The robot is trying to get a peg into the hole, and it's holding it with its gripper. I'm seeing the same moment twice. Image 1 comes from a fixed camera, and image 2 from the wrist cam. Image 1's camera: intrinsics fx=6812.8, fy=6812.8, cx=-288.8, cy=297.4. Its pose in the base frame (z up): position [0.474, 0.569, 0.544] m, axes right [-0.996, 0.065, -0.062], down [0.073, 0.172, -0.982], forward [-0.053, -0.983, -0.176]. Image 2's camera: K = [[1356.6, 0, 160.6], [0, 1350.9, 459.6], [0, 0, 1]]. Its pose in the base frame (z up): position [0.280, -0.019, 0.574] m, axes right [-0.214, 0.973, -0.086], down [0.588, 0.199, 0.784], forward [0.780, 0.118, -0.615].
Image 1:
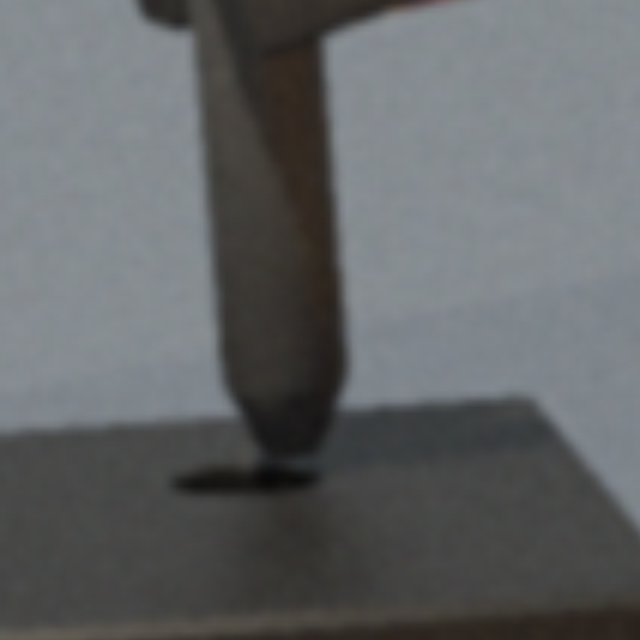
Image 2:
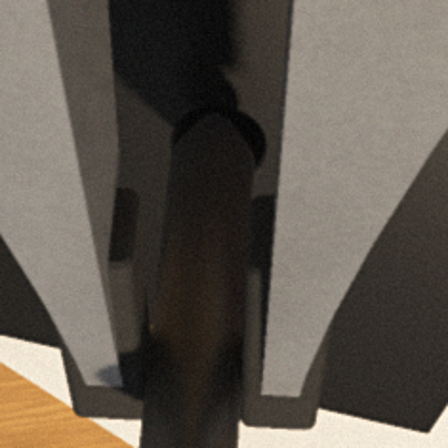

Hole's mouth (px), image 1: (247, 479)
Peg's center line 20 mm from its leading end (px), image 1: (273, 223)
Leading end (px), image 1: (292, 452)

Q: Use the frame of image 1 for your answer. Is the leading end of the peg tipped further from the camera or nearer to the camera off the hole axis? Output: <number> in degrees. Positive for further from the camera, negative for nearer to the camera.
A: 1
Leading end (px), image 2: (215, 128)
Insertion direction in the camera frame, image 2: [0.09, -0.78, 0.61]
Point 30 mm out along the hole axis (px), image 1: (230, 132)
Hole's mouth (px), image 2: (218, 145)

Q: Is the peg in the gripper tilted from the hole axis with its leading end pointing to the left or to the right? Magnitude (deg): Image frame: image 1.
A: 2° right
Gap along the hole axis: 1.7 mm

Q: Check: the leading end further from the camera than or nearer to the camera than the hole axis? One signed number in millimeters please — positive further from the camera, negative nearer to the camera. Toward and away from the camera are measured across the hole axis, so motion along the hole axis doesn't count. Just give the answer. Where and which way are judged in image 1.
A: 1.9

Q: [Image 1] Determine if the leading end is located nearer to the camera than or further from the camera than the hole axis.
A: Further
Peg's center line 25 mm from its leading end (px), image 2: (204, 261)
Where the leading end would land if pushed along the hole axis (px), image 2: (215, 120)
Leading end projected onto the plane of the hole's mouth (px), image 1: (293, 472)
